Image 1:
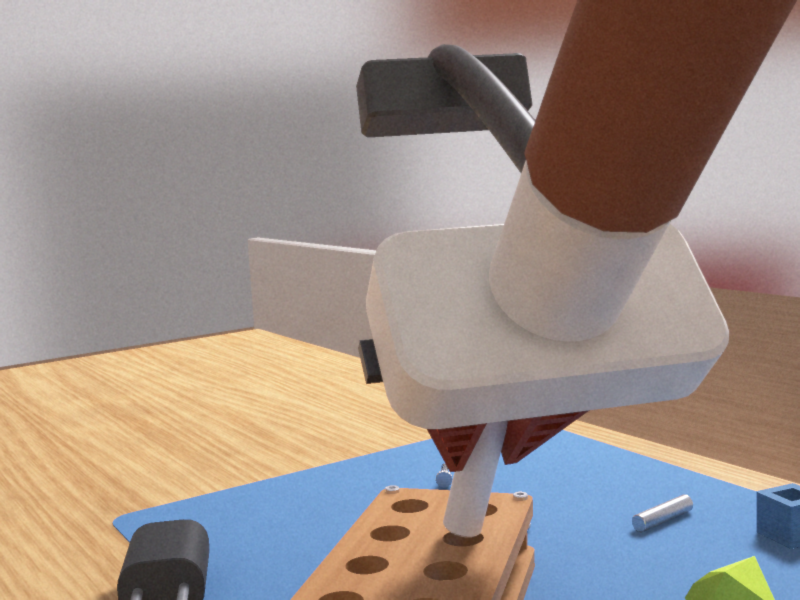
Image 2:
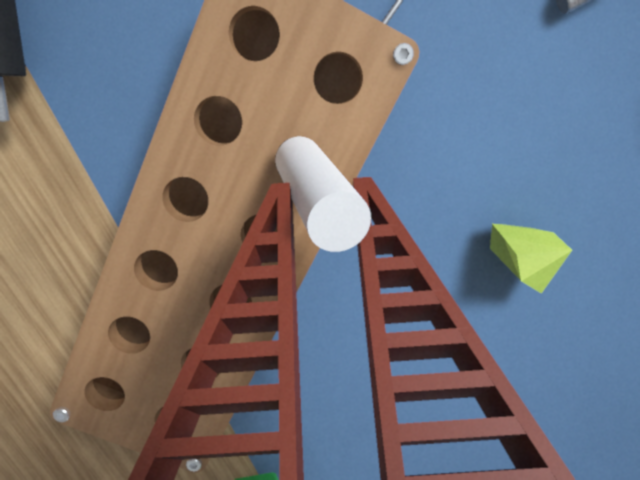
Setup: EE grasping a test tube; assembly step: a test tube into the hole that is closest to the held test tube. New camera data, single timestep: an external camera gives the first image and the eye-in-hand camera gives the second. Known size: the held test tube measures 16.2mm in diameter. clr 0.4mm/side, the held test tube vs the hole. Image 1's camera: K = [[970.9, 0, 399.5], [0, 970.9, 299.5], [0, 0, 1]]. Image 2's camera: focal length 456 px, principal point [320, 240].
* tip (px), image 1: [461, 527]
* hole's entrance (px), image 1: [463, 537]
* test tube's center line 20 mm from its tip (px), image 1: [472, 484]
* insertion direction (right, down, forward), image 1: [0.05, 0.99, 0.16]
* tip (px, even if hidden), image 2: [298, 158]
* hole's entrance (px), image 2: [298, 160]
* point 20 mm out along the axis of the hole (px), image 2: [296, 169]
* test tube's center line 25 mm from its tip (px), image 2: [313, 182]
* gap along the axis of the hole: 3.8 mm
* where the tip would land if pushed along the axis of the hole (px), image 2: [298, 157]
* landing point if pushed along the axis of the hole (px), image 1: [462, 536]

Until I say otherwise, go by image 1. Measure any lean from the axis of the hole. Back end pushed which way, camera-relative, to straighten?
Away from the camera.

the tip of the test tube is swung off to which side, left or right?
left

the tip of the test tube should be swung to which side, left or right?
right

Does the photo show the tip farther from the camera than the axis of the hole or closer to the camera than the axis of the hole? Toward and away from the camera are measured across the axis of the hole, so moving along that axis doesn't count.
farther

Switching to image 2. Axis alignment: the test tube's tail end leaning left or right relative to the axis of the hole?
right
